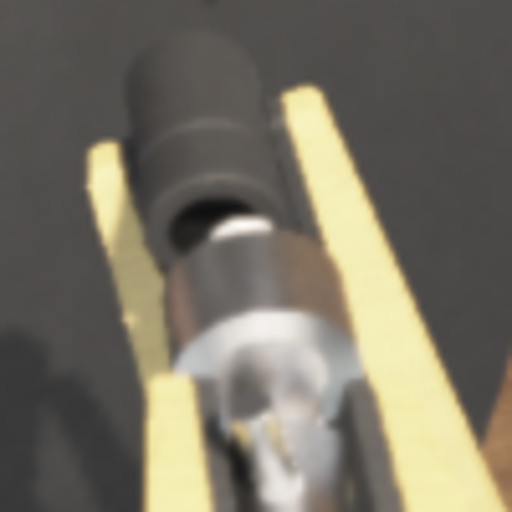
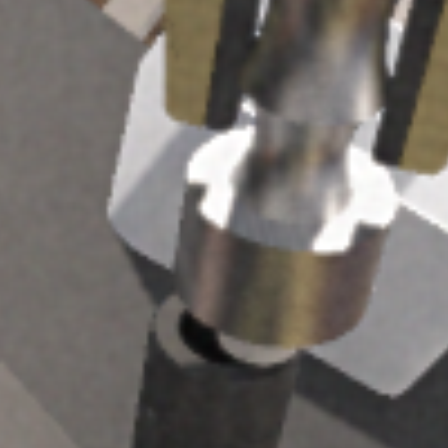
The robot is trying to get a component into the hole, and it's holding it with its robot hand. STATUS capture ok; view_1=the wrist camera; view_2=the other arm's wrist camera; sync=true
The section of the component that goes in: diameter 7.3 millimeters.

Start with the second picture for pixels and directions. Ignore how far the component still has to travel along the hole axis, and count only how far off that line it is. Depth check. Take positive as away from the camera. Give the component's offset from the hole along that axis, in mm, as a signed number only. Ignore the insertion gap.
-1.1
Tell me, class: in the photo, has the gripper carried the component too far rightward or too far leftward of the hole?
It has carried it too far rightward.
